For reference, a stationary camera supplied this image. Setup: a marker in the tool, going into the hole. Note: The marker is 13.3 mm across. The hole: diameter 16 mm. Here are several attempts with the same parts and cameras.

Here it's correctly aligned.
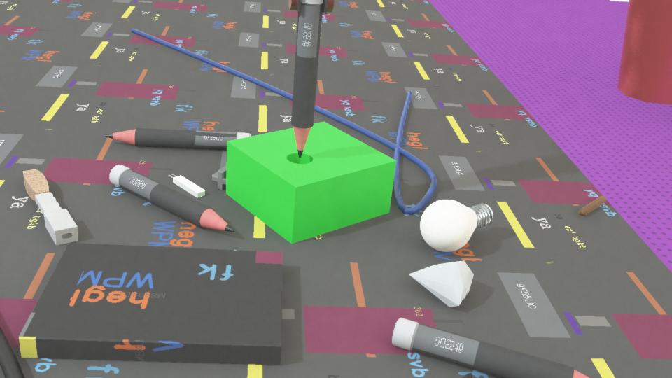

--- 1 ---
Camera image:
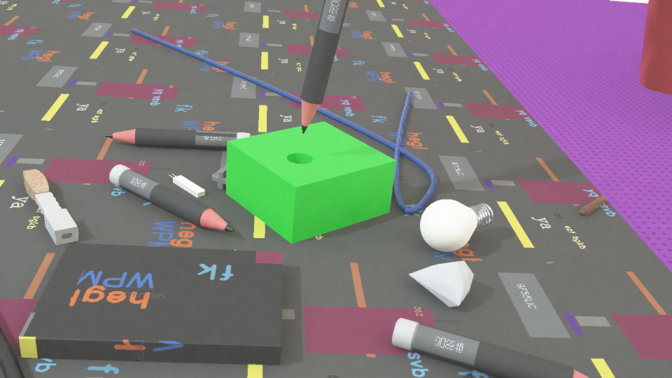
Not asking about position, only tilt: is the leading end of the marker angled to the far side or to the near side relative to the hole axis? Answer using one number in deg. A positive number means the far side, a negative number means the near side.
-1
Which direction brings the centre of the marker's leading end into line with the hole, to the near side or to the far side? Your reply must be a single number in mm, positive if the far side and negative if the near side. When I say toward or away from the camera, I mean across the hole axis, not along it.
0.1
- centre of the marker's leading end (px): (303, 133)
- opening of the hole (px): (299, 158)
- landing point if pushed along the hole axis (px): (301, 158)

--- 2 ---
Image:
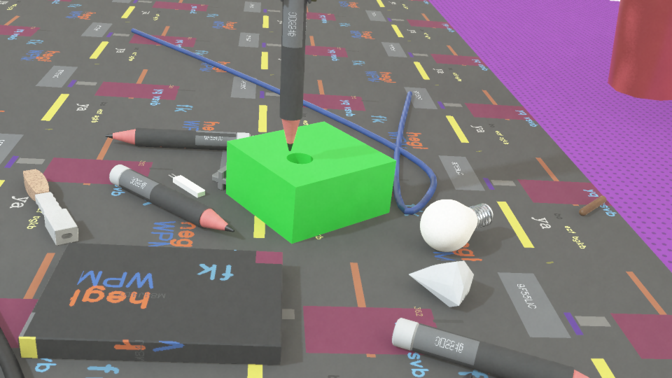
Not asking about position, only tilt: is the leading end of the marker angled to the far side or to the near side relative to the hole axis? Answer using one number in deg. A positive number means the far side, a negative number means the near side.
-2
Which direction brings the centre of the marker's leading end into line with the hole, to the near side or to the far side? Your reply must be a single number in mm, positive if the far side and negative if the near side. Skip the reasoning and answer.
5.1
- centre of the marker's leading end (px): (289, 150)
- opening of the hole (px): (299, 158)
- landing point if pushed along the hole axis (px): (289, 161)

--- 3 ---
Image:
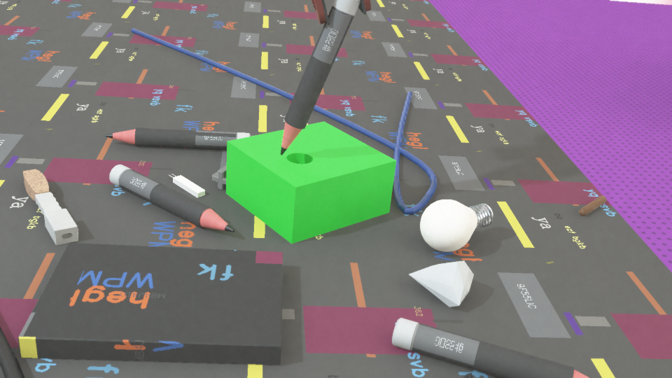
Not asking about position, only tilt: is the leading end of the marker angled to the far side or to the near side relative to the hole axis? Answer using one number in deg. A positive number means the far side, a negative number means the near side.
-2
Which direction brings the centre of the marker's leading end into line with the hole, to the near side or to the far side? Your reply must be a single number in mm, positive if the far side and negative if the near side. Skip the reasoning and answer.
1.7
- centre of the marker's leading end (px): (281, 154)
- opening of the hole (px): (299, 158)
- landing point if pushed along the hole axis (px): (281, 158)

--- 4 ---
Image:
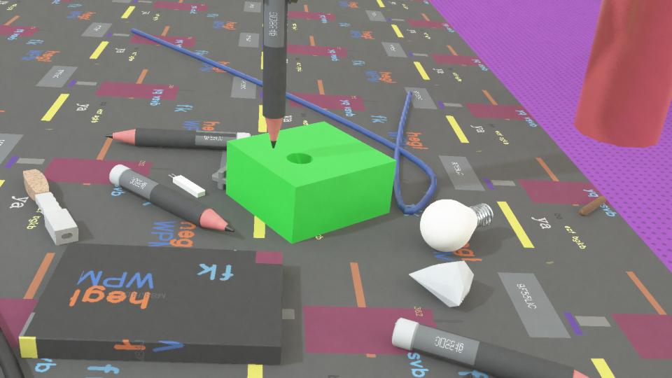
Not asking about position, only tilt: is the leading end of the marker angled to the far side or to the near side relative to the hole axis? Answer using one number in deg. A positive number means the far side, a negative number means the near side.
2
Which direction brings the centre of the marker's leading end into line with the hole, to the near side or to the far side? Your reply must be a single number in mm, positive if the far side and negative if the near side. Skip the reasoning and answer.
2.7
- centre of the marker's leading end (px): (273, 147)
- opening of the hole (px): (299, 158)
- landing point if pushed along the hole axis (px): (272, 158)
